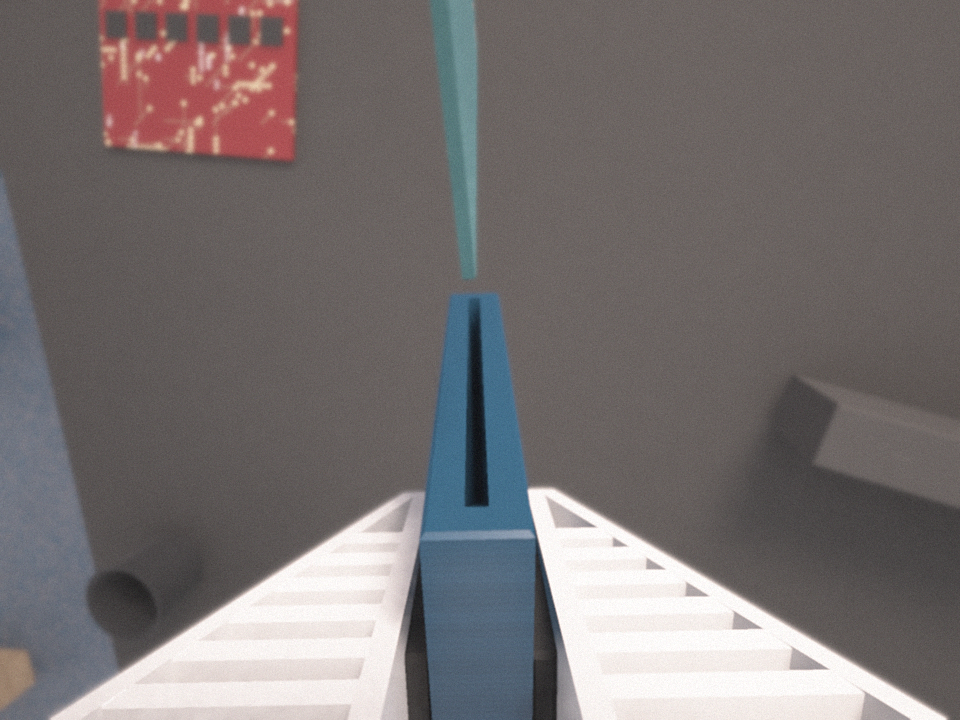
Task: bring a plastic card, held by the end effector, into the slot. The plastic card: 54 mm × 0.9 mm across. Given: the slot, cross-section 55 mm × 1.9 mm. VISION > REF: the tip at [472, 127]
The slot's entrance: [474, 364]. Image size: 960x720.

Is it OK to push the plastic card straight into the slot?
Not yet. Swing the plastic card's rear end 3.5° right and 20.0° away from the camera, pivoting on its tip. Then push it straight in.
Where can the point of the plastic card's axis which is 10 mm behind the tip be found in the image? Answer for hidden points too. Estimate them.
[462, 16]
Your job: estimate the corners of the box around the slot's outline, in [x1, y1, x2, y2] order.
[464, 298, 489, 503]
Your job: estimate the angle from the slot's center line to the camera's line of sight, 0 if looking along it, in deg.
67.1°
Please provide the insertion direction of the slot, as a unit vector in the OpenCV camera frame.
[0.02, 0.93, 0.38]
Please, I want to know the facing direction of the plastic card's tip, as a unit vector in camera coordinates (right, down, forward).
[0.08, 0.74, 0.67]
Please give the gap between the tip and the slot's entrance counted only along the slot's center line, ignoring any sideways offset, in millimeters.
26.1 mm
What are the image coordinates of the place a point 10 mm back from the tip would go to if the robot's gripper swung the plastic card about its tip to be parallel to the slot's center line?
[469, 14]
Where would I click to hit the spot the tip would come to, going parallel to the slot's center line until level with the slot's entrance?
[478, 364]
